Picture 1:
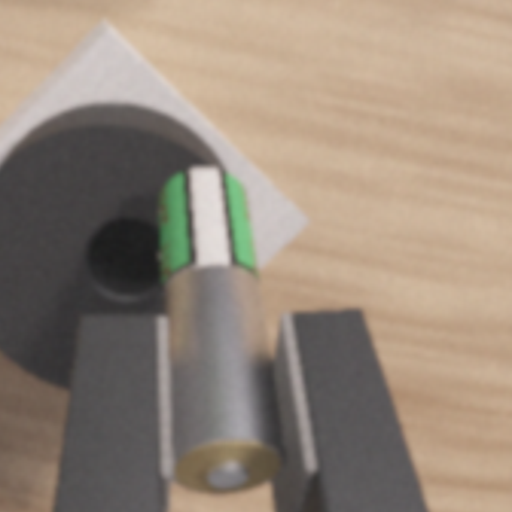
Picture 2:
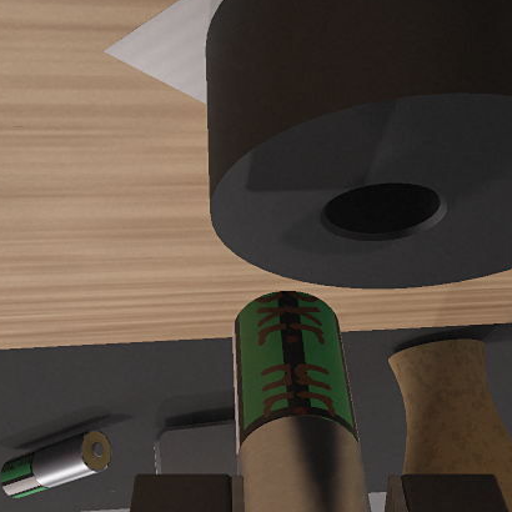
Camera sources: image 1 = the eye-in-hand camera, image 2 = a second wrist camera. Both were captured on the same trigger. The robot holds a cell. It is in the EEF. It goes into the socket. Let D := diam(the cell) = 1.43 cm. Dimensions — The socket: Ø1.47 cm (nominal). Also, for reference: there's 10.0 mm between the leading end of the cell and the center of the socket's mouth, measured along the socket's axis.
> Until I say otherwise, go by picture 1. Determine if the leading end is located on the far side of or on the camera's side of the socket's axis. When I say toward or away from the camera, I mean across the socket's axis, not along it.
Camera's side

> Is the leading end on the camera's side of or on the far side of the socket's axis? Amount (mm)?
13.1 mm to the camera's side

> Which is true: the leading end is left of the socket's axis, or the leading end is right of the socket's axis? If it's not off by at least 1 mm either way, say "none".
Right

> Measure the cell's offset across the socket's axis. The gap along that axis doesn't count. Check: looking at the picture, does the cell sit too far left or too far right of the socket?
Too far right

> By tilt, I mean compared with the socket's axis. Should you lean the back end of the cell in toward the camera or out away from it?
toward
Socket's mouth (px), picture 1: (128, 259)
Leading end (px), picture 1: (203, 200)
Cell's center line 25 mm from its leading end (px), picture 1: (214, 318)
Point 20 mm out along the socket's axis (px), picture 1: (125, 302)
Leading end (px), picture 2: (285, 330)
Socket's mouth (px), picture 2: (383, 213)
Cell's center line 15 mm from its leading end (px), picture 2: (294, 419)
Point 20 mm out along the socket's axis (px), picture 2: (404, 369)
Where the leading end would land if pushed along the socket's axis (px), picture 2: (280, 260)
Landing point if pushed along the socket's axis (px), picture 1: (199, 185)
